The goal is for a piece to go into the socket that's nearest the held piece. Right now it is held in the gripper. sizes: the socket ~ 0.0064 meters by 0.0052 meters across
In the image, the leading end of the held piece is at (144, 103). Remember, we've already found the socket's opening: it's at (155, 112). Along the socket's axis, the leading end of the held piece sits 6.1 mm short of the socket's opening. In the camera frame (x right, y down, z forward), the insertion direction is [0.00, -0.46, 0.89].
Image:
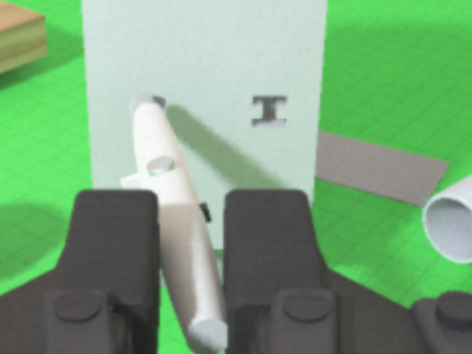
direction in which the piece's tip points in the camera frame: [-0.16, -0.44, 0.89]
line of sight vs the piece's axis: 25°
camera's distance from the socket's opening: 16.3 cm
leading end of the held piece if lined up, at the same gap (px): (153, 127)
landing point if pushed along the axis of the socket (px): (146, 88)
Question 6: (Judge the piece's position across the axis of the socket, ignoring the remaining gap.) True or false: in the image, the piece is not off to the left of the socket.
False
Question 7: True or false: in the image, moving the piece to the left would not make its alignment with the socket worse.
False
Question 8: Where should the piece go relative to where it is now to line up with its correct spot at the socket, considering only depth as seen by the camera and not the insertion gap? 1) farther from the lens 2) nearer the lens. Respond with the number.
1
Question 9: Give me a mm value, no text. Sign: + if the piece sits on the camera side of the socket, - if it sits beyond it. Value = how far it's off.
4.5
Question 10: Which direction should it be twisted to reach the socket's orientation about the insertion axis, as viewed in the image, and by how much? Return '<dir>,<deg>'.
clockwise,15
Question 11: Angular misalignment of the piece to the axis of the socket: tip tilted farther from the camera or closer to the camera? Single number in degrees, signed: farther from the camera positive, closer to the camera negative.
2
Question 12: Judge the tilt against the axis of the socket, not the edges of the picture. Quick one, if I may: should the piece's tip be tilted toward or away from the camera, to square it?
Toward
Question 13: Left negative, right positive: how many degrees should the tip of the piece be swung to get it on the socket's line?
9°
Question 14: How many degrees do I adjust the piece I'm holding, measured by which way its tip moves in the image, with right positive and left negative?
9°
